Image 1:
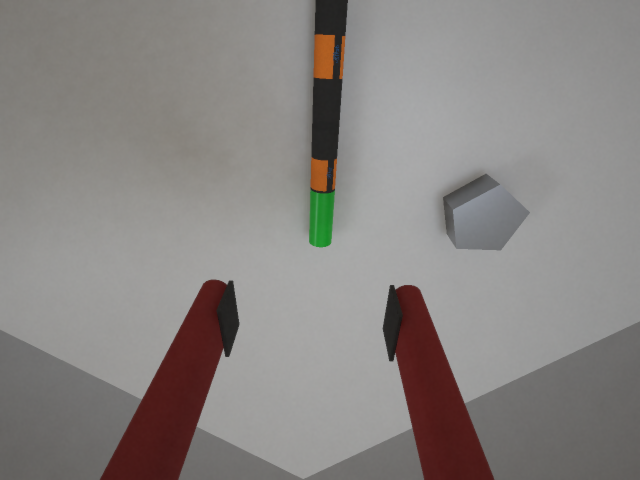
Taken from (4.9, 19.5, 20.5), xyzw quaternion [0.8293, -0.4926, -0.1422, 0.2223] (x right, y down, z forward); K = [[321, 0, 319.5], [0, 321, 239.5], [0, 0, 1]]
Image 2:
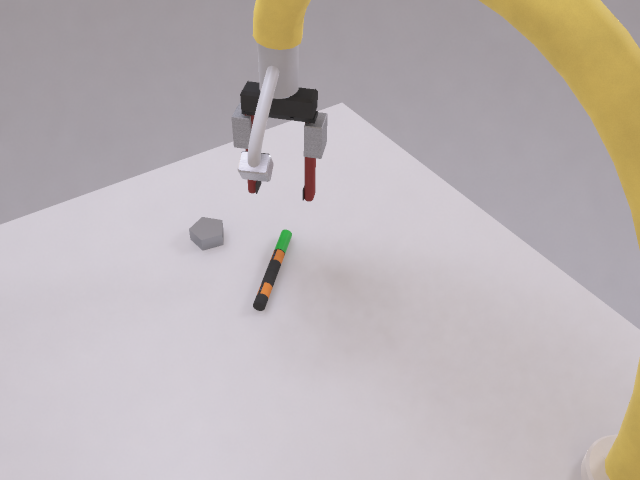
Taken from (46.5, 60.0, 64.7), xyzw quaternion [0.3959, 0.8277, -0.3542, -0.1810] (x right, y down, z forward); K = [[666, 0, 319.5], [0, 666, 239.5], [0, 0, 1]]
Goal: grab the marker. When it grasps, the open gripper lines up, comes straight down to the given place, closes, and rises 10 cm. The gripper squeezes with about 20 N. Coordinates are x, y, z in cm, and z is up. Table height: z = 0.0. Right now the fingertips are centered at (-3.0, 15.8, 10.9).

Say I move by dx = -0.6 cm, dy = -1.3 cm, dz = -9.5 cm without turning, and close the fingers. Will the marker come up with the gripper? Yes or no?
No

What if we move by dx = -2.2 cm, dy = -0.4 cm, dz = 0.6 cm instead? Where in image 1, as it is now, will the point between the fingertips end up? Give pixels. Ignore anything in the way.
(295, 352)

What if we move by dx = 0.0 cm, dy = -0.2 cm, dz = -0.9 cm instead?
(316, 292)

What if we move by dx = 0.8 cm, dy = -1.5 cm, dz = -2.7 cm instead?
(350, 266)
